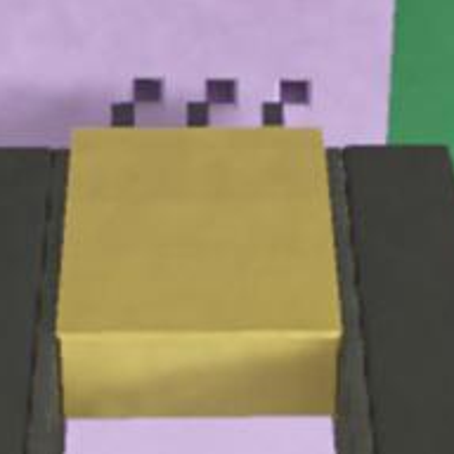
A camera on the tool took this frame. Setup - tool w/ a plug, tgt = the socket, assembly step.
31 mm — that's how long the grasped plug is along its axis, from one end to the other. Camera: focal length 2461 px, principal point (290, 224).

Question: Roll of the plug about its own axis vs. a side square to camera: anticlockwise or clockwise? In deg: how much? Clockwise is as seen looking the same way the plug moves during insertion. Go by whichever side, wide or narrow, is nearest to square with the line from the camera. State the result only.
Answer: 0 degrees
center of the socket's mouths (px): (220, 93)
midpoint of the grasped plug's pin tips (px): (197, 111)
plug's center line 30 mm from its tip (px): (199, 363)
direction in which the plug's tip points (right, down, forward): [-0.04, -0.53, 0.85]
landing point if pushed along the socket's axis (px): (197, 90)
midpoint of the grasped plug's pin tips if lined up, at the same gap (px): (220, 115)
